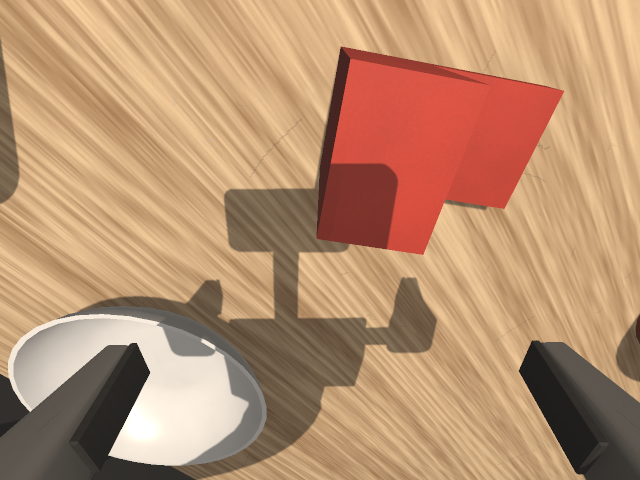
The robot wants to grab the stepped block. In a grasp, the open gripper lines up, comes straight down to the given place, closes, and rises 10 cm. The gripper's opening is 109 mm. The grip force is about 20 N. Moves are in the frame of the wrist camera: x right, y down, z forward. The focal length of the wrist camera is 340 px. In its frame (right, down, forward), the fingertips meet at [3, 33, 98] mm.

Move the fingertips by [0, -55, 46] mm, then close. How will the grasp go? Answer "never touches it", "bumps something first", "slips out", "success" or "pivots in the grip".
success

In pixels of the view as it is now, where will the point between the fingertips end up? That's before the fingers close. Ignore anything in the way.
[327, 189]

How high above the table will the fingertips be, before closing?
35 mm
